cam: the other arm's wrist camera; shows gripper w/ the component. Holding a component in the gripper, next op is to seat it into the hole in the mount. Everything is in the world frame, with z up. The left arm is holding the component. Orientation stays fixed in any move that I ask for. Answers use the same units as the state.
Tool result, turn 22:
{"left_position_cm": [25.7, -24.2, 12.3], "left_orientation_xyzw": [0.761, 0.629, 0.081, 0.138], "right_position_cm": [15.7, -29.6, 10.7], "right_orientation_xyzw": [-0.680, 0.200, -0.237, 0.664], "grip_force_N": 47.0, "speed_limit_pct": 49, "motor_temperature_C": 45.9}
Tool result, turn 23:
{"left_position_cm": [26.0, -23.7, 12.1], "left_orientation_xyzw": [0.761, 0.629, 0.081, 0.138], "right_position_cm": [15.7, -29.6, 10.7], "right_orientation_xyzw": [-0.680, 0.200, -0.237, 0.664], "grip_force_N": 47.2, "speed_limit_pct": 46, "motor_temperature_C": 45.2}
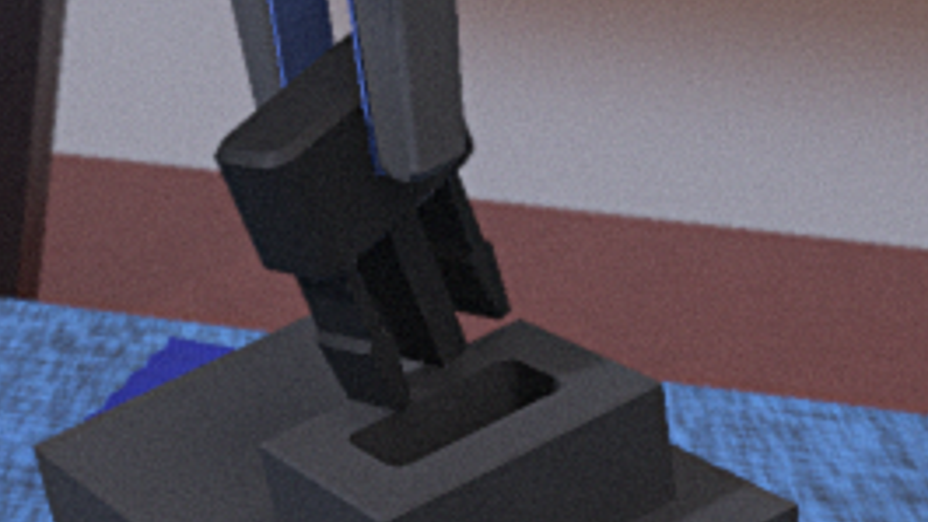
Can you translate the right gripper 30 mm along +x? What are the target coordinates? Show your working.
Now at [15.7, -29.6, 10.7]
Move by [3.0, 0.0, 0.0]
x: 15.7 + 3.0 = 18.7
y: -29.6 + 0.0 = -29.6
z: 10.7 + 0.0 = 10.7
So: [18.7, -29.6, 10.7]
